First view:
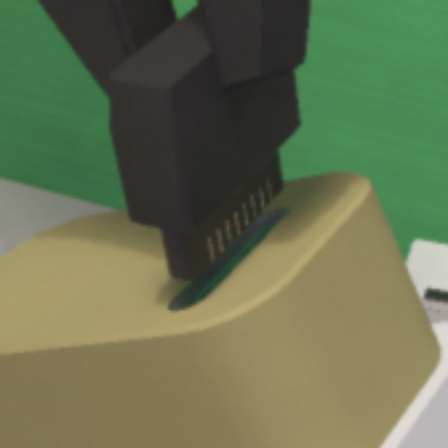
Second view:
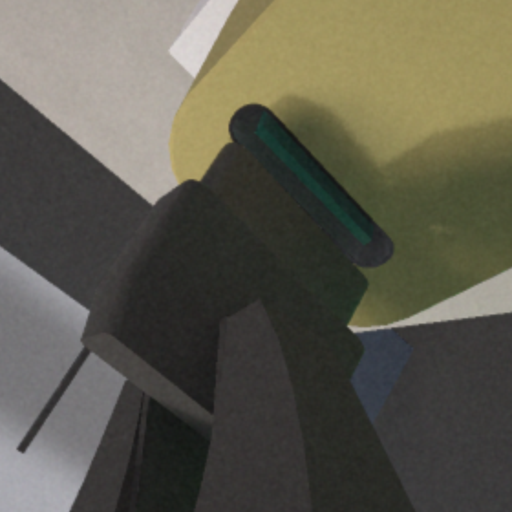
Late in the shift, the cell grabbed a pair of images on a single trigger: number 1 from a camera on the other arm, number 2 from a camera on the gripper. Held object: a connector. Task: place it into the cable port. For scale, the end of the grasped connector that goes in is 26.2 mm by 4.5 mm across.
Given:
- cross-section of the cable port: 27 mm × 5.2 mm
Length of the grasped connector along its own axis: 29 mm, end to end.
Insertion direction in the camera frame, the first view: [0.34, 0.79, 0.50]
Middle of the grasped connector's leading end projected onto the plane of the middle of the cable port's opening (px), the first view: (241, 255)
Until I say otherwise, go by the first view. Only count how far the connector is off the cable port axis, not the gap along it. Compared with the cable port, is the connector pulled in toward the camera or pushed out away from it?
Pulled in
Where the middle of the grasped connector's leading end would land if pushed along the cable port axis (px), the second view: (305, 201)
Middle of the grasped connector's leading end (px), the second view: (299, 221)
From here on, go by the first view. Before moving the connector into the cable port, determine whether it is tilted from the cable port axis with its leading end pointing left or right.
Left
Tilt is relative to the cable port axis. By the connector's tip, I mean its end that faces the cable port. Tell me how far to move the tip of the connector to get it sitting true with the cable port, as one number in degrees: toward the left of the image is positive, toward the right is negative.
-14°
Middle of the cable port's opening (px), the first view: (231, 257)
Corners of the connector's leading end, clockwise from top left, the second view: (217, 150), (237, 136), (375, 285), (350, 291)
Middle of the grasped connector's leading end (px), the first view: (228, 229)
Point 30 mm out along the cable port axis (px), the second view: (269, 369)
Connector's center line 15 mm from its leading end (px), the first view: (212, 132)
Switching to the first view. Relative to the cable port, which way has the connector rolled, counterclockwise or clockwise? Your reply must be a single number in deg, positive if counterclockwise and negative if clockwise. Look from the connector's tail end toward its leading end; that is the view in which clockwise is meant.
-1
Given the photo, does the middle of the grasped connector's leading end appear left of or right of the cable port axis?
Right
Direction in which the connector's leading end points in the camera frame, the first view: [0.02, 0.74, 0.67]
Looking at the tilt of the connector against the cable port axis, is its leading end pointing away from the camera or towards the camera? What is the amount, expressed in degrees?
15 degrees away
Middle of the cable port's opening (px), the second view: (315, 192)
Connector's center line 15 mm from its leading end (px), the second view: (243, 314)
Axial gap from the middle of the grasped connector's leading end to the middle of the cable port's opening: 4.1 mm
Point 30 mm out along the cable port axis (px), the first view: (131, 56)
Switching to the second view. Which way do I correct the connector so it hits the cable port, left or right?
right
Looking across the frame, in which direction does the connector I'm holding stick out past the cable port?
To the left.
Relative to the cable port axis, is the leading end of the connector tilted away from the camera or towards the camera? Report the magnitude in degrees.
16 degrees towards
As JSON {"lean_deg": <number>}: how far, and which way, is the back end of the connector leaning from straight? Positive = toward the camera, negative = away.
{"lean_deg": -16}
